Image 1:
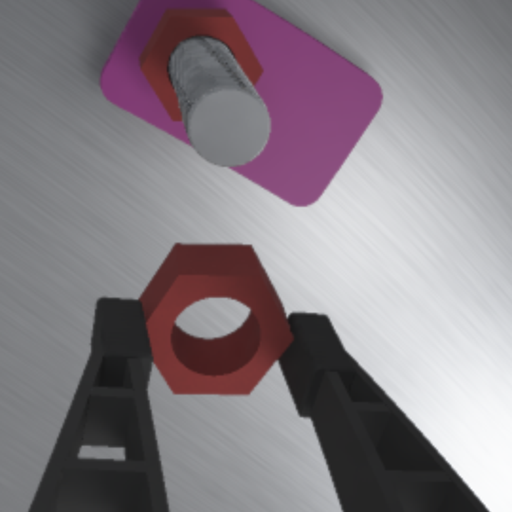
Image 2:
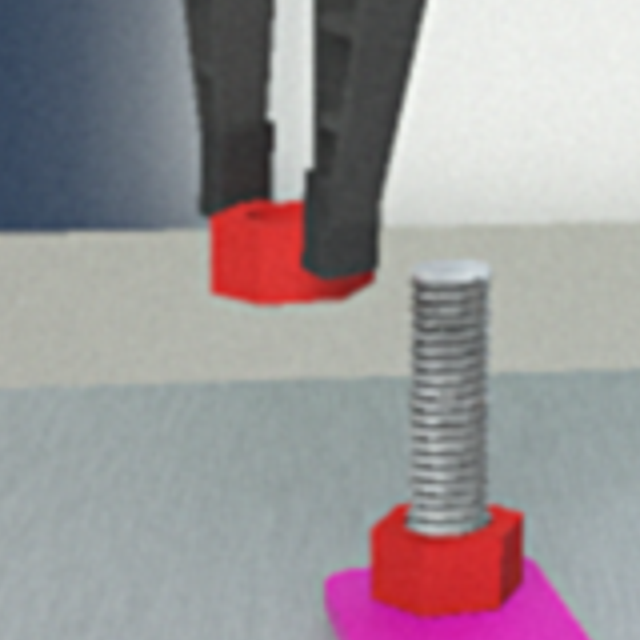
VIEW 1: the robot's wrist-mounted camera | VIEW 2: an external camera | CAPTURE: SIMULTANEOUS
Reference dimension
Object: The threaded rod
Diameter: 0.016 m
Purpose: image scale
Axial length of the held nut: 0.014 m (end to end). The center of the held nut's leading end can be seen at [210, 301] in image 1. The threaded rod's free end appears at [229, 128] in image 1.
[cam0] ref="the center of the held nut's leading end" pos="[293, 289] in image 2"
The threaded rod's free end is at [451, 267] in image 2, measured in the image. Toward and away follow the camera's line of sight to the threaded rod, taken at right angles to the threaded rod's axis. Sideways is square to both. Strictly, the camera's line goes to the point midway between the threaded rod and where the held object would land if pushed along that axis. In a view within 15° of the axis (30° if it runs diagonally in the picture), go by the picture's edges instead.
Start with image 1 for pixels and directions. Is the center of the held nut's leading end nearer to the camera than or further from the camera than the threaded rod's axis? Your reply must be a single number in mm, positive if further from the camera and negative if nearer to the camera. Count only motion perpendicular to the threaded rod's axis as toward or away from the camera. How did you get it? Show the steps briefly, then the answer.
Image 1: leading end at [210, 301], threaded rod at [229, 128]
Image 2: leading end at [293, 289], threaded rod at [451, 267]
Let g be the gap along the axis, d the offset away from image 1's camera, and s the offset to the right in image 1
s ≈ -12.5 mm
In image 1 it looks 29.9 mm out along the axis: 0.32 g + 0.94 d + 0.13 s = 29.9
In image 2 it looks -3.3 mm out along the axis: 0.98 g - 0.18 d - 0.11 s = -3.3
Solving: g = 1.3 mm, d = 33.1 mm
Answer: +33.1
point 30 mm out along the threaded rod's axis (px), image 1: [255, 187]
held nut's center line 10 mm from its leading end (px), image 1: [214, 327]
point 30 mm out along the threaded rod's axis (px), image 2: [452, 109]
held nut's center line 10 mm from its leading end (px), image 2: [293, 233]
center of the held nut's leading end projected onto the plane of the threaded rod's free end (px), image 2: [293, 295]
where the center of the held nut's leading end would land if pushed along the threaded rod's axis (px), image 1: [209, 298]
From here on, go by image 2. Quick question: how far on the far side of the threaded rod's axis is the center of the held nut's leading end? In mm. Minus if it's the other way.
-20.5
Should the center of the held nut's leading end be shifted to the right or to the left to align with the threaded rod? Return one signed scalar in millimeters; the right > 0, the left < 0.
+28.8
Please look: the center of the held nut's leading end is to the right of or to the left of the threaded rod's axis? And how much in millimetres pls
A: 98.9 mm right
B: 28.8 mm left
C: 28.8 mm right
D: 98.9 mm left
B
